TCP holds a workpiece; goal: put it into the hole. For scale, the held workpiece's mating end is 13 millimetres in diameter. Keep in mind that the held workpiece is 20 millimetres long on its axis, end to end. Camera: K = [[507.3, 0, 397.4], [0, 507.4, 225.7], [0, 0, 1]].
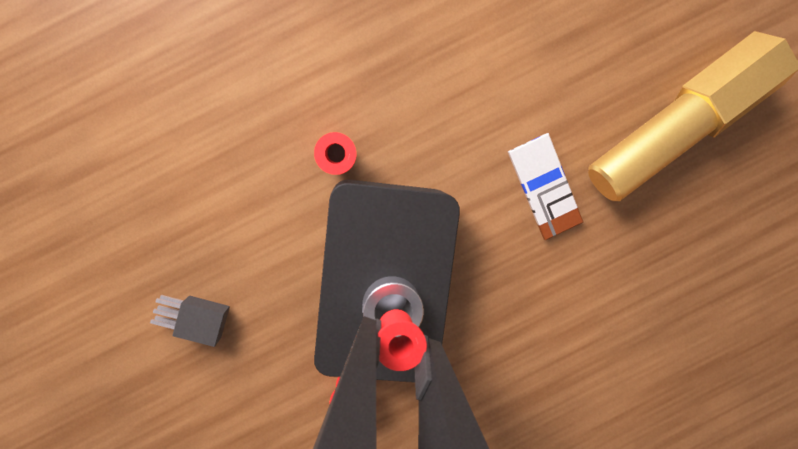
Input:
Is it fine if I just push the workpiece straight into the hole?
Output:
Yes. It's lined up and straight, so guide it straight in.

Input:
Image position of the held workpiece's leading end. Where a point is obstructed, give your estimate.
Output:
(395, 326)

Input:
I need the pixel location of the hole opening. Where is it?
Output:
(393, 312)

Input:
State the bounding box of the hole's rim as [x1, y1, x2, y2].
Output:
[374, 294, 412, 331]

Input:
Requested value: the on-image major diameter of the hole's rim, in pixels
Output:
39 px

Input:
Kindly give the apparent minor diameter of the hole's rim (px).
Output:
37 px

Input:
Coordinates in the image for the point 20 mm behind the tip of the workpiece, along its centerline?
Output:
(400, 346)

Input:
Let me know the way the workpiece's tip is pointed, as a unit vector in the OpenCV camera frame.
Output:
[-0.09, -0.16, 0.98]

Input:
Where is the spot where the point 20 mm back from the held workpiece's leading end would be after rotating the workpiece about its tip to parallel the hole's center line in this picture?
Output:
(400, 346)

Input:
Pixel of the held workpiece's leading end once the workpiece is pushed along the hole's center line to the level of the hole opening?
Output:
(393, 313)
